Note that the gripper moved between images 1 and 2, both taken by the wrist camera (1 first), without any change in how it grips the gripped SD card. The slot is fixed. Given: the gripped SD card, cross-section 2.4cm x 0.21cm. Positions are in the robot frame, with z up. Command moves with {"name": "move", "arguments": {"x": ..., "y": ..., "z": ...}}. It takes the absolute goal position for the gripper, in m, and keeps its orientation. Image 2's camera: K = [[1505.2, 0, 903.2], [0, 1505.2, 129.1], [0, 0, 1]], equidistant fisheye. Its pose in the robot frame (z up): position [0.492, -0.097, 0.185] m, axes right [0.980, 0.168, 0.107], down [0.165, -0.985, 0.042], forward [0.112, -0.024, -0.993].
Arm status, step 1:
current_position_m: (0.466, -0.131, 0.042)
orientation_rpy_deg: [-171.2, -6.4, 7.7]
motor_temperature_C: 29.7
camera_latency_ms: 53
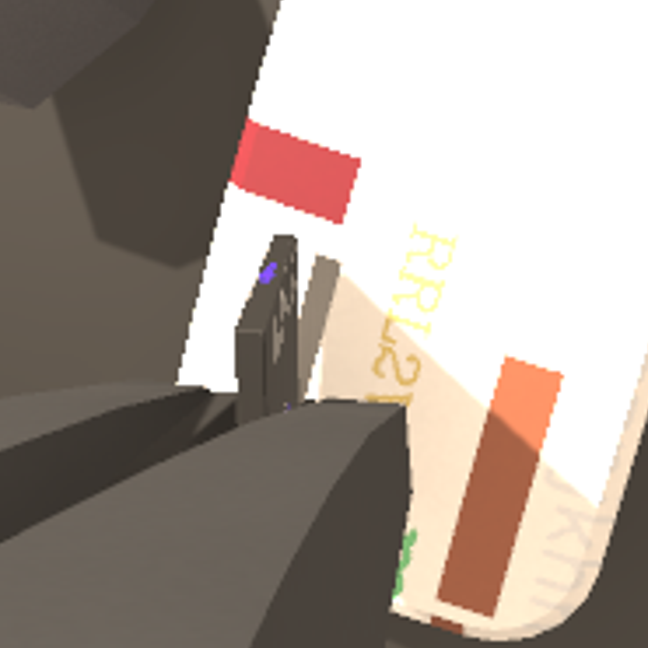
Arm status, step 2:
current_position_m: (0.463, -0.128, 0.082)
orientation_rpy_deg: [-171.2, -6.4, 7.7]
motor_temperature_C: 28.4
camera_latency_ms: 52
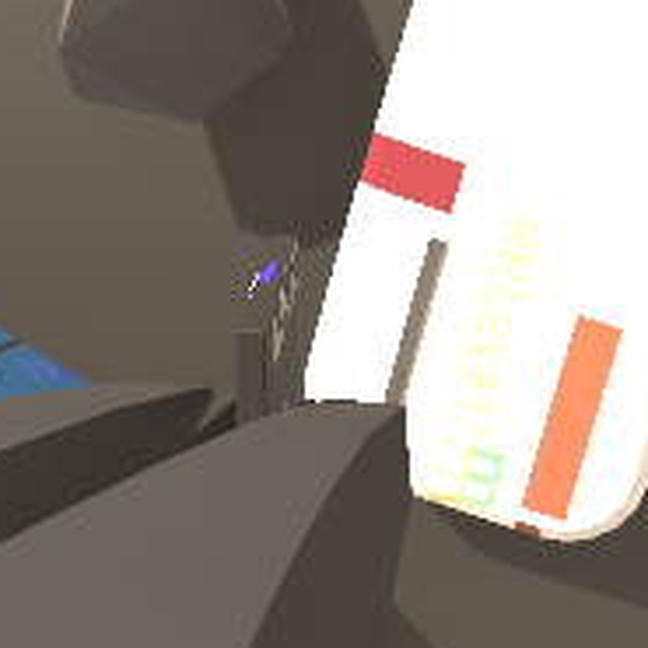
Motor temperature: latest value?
28.4 C

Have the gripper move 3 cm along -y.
{"name": "move", "arguments": {"x": 0.463, "y": -0.158, "z": 0.082}}

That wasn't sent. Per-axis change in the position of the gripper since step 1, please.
(-0.003, 0.003, 0.040)
